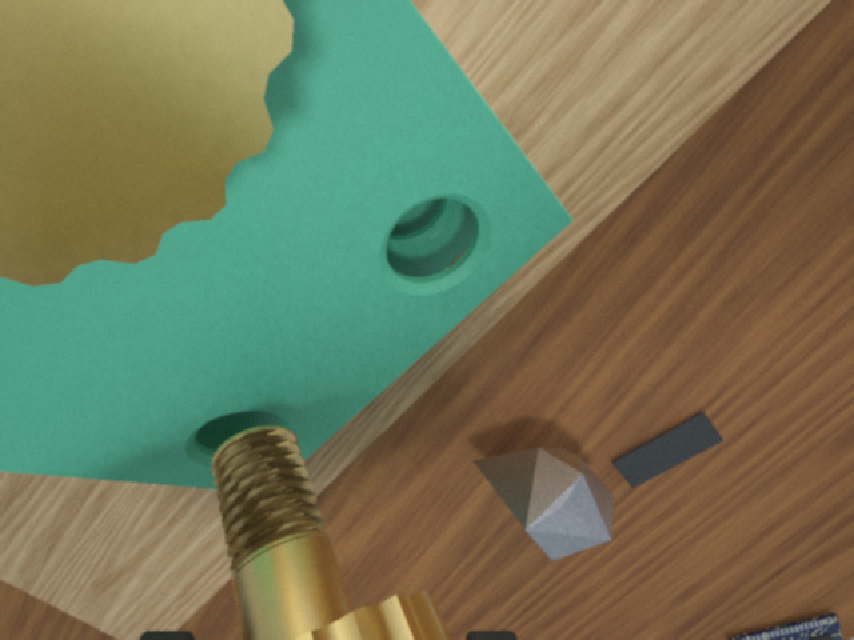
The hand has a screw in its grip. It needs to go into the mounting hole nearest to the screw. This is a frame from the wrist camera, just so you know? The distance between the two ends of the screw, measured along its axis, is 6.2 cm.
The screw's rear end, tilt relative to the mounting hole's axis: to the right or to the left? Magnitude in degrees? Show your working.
Tip at (255, 449)
30 mm back along its center line: (286, 574)
If it were straight, that would be at (270, 581)
The difference has a component of 17.7 px to the right
At about 5.56 px/mm, that's 17.7 / 5.56 = 3.2 mm
Its rear end leans asin(3.2 / 30) = 6° that way, so its tip points to the left
=> 6° right

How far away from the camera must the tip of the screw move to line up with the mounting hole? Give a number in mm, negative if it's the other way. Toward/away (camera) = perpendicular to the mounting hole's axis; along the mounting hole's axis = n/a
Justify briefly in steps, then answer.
Tip at (255, 449), mounting hole at (241, 440)
Gap along the axis ≈ 7.9 mm
Pushed straight in, it lands at (252, 422)
Its miss has a component of 16.3 px nearer to the camera
Scale that way ≈ 2.21 px/mm
Offset = 16.3 / 2.21 = 7.4 mm
=> 7.4

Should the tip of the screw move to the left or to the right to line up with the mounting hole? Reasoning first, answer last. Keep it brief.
Tip at (255, 449), mounting hole at (241, 440)
Gap along the axis ≈ 7.9 mm
Pushed straight in, it lands at (252, 422)
Its miss has a component of 13.1 px to the right
Scale that way ≈ 4.26 px/mm
Offset = 13.1 / 4.26 = 3.1 mm
=> left
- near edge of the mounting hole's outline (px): (238, 416)
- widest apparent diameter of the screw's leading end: 83 px
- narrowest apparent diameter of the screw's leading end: 41 px
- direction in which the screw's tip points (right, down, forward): [-0.45, -0.64, 0.62]
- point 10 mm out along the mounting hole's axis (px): (244, 475)
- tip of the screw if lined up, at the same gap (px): (243, 468)
